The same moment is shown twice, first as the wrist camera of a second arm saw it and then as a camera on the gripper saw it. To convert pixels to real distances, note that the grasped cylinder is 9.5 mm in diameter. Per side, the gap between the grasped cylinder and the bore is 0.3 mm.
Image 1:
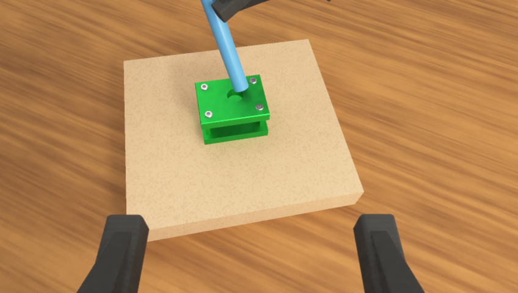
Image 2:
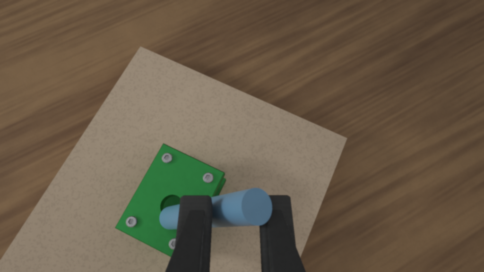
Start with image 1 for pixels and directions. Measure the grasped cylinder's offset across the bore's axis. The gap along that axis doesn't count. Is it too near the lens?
No

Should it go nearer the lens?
Yes

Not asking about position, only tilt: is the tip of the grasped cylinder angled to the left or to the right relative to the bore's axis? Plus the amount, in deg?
17° right

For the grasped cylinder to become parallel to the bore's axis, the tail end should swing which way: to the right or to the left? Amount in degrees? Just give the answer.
17° right

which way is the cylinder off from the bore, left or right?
right

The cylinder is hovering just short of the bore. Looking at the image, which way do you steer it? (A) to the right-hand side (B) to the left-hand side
B

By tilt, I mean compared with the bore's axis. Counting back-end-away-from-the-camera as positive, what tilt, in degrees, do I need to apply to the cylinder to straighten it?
-26 degrees

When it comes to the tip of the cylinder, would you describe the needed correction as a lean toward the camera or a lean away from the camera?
Away

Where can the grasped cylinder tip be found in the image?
[241, 88]

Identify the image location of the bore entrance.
[235, 95]

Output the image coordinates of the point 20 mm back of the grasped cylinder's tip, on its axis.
[230, 58]

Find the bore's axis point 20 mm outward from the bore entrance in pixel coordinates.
[234, 73]

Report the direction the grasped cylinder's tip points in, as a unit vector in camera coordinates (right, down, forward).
[0.28, 0.78, 0.56]

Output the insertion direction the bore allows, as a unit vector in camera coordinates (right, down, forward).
[-0.03, 0.49, 0.87]

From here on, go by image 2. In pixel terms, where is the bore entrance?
[171, 206]

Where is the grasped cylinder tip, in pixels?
[170, 217]

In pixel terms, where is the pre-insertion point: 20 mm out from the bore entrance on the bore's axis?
[161, 202]

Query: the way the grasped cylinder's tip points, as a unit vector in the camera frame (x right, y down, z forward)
[-0.53, 0.26, 0.81]

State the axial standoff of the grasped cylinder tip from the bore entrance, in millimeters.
3

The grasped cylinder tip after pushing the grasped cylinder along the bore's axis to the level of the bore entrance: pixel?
[171, 218]

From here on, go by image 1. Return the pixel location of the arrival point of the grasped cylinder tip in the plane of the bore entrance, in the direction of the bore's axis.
[241, 91]

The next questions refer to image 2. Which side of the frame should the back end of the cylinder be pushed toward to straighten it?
Left

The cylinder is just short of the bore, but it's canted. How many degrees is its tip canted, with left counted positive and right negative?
+31°
